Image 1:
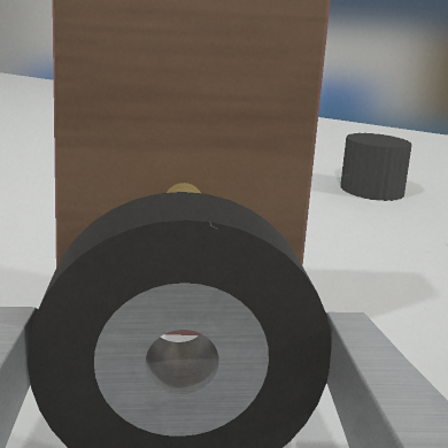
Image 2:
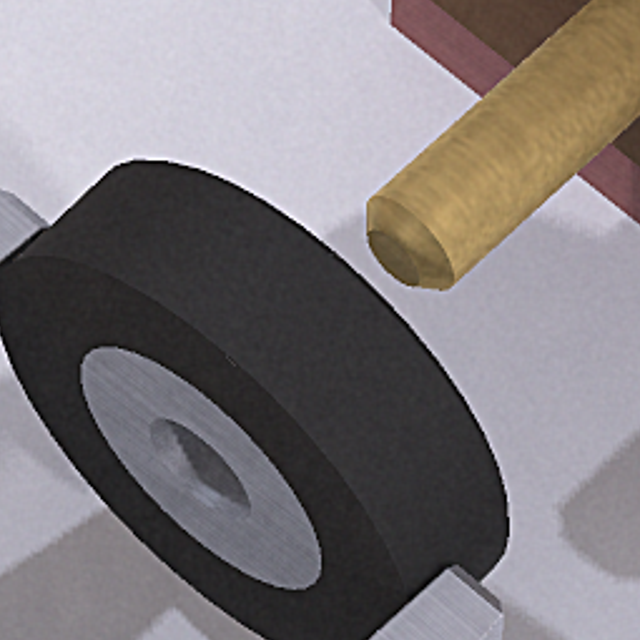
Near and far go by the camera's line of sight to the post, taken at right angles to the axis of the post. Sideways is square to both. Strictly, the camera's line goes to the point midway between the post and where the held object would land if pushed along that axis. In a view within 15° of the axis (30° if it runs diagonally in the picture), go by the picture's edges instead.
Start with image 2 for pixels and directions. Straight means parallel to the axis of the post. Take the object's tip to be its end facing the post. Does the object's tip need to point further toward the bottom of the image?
Yes
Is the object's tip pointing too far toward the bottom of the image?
No
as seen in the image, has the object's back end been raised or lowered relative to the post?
it's been lowered.
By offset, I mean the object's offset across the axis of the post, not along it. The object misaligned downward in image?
Yes
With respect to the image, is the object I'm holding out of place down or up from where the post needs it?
down
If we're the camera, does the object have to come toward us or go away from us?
toward us
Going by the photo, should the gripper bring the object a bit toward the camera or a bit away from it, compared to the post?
A bit toward the camera, 5 mm.
